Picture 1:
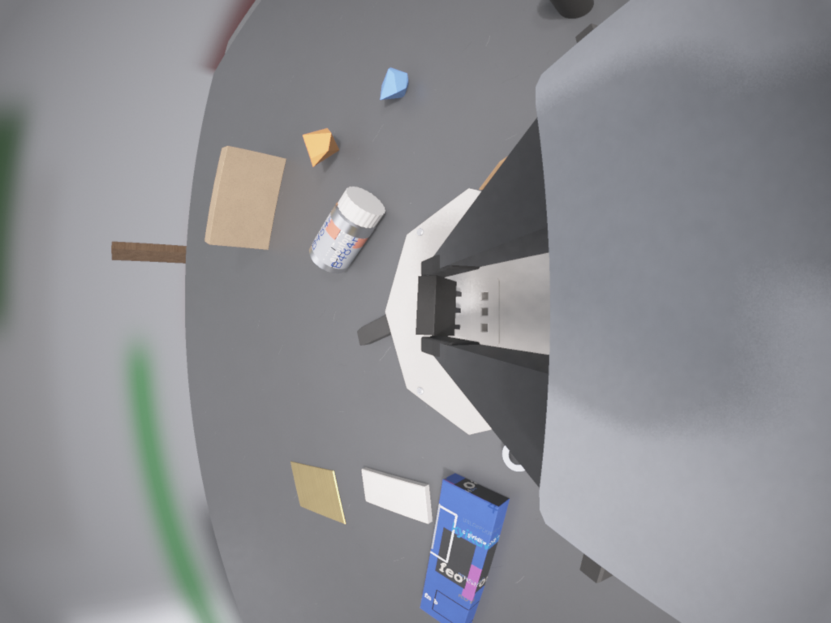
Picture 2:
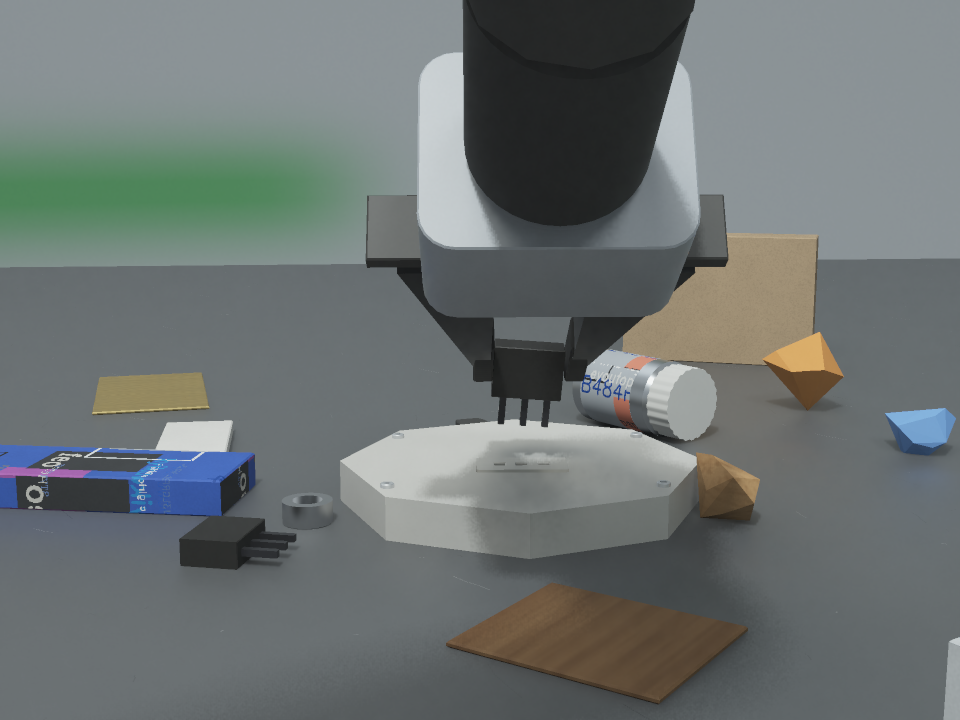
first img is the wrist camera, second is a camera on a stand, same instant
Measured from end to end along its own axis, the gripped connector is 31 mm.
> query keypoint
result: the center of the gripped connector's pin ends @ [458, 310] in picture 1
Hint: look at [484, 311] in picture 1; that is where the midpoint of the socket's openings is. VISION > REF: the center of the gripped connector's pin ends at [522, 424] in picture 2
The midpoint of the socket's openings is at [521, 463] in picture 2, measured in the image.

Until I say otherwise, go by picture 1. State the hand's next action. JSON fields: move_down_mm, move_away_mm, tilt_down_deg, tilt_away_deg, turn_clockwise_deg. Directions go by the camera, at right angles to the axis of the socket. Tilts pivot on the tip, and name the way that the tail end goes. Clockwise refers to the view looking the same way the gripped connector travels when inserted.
{"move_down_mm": 0.5, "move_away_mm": -6.5, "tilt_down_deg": 4, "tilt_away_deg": 10, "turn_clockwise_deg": 0}
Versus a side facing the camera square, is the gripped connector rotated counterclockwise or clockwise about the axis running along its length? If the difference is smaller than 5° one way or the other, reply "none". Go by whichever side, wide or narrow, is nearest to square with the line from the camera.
Counterclockwise
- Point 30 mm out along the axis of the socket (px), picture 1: [447, 311]
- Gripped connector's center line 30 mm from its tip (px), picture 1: [426, 305]
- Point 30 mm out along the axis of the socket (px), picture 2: [522, 382]
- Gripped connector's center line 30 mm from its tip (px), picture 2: [529, 347]
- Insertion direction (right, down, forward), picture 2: [0.00, 0.98, 0.18]
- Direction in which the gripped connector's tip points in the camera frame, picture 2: [-0.07, 0.93, 0.35]
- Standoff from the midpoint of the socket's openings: 13 mm
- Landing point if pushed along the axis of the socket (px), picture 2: [522, 458]
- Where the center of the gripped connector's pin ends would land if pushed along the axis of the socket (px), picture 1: [473, 310]
